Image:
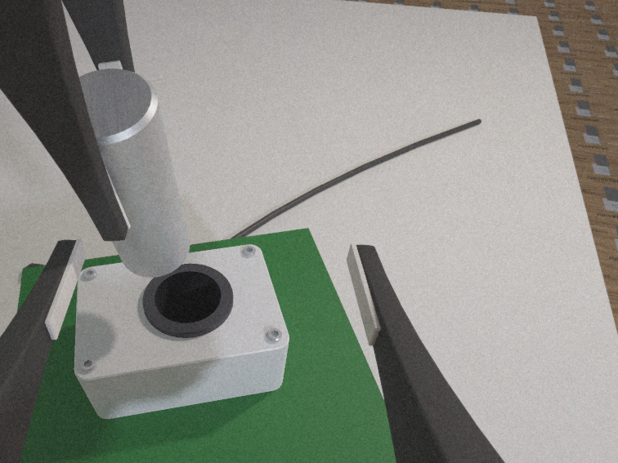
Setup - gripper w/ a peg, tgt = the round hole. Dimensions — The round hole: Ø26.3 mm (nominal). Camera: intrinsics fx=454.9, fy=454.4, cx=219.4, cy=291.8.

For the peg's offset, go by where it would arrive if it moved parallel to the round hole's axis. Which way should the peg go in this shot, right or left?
It should go right.
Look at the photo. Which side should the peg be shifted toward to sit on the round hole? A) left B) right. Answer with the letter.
B
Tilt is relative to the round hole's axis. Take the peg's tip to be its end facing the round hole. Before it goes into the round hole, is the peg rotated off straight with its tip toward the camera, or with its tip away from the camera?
It's rotated with its tip away from the camera.
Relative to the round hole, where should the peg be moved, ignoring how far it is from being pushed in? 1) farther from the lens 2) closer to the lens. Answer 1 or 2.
2
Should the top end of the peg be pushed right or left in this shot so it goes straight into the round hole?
Right.
